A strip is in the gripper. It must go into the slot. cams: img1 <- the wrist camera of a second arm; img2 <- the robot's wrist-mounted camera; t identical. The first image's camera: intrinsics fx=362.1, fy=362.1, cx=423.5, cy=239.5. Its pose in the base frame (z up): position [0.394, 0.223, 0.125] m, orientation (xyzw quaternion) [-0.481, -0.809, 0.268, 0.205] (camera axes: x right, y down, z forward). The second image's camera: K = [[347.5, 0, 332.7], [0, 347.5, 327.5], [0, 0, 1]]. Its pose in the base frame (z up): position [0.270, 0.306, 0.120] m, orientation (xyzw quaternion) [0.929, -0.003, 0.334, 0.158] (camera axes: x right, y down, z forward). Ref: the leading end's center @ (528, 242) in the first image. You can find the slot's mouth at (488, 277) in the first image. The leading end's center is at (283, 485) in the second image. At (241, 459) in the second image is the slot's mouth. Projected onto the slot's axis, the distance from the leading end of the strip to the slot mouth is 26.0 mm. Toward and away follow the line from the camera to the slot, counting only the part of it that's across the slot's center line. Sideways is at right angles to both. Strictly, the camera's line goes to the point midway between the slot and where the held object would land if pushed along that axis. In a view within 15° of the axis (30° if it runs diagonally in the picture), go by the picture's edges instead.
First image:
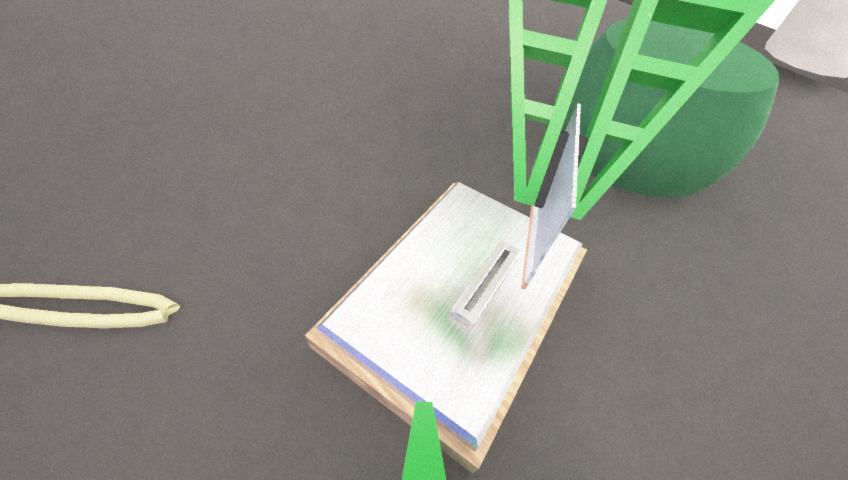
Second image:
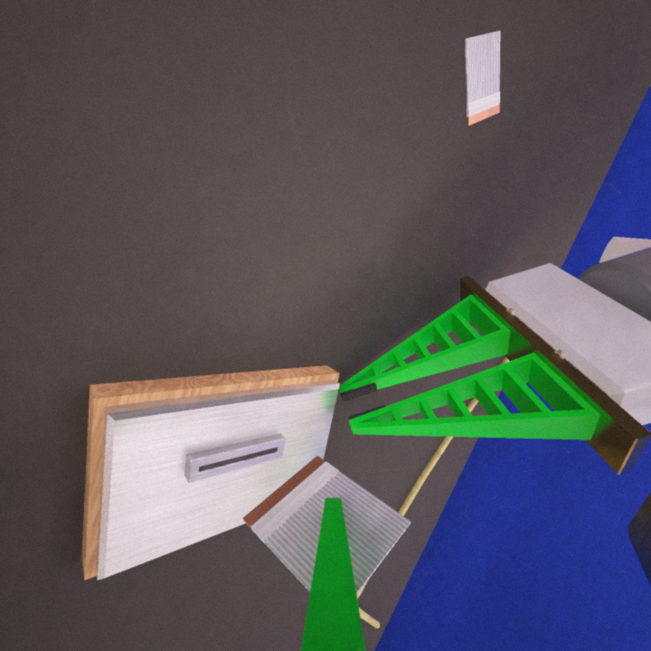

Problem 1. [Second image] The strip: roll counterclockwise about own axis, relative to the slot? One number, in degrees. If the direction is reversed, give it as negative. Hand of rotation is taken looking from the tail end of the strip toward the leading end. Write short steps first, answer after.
Across its leading end, its midline runs from (243, 518) to (317, 456)
Matched to the slot, that would run from (242, 504) to (316, 469)
So it's rolled about 20° counterclockwise
Answer: +20

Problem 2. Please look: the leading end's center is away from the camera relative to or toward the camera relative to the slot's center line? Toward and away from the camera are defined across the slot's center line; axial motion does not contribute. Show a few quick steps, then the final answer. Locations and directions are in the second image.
The second image: leading end at (283, 485), slot at (241, 459)
The first image: leading end at (528, 242), slot at (488, 277)
Let g be the gap along the axis, d the offset away from the second image's camera, and s the offset to the right in the second image
s ≈ 5.1 mm
In the second image it looks 14.5 mm out along the axis: 0.7 g + 0.71 d - 0.02 s = 14.5
In the first image it looks 13.5 mm out along the axis: 0.59 g - 0.36 d - 0.72 s = 13.5
Solving: g = 26.0 mm, d = -5.1 mm
Answer: toward

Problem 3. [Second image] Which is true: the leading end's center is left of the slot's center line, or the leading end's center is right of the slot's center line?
right

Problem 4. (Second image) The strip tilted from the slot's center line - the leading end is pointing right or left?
left

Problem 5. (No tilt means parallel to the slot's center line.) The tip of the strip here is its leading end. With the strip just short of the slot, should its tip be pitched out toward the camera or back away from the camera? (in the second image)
Back away from the camera

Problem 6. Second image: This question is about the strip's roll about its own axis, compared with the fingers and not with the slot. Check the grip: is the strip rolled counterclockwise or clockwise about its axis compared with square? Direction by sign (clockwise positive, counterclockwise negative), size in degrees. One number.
-6

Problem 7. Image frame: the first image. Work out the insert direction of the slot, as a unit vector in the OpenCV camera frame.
[-0.07, 0.63, 0.77]

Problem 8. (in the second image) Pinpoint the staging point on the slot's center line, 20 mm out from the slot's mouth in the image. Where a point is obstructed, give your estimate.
(268, 493)

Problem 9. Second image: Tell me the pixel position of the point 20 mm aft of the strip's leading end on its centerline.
(329, 524)

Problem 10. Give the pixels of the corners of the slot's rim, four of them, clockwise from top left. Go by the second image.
(199, 467), (278, 447), (277, 452), (199, 472)

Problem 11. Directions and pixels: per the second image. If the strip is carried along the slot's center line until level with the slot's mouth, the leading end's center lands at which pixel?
(246, 441)

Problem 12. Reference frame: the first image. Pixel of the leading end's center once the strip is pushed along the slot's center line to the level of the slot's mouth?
(506, 290)
